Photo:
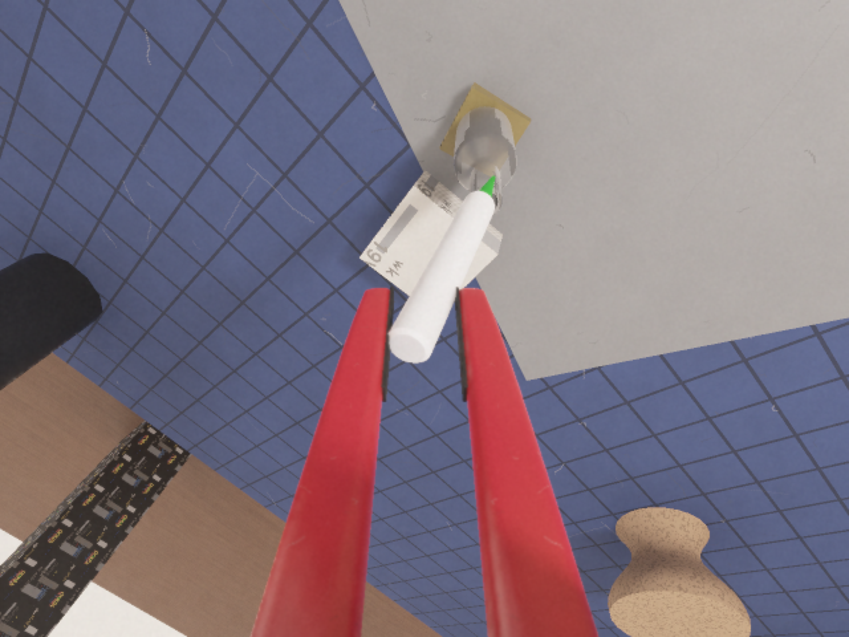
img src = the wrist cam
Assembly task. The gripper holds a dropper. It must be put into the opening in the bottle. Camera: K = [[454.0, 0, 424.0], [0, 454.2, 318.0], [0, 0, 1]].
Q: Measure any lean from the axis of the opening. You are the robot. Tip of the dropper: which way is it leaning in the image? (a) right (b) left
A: a
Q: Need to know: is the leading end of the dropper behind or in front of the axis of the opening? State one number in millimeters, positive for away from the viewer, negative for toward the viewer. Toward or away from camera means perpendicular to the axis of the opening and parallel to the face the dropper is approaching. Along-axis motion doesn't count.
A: -10
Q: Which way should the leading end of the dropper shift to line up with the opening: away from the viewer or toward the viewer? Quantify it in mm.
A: away, 10 mm
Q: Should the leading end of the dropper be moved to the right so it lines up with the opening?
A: no
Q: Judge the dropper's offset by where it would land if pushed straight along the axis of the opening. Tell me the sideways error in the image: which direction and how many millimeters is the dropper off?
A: Right, 3 mm
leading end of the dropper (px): (493, 177)
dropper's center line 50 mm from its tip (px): (457, 248)
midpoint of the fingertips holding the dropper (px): (424, 294)
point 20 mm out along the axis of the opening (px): (487, 229)
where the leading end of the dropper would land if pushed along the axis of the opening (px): (493, 176)
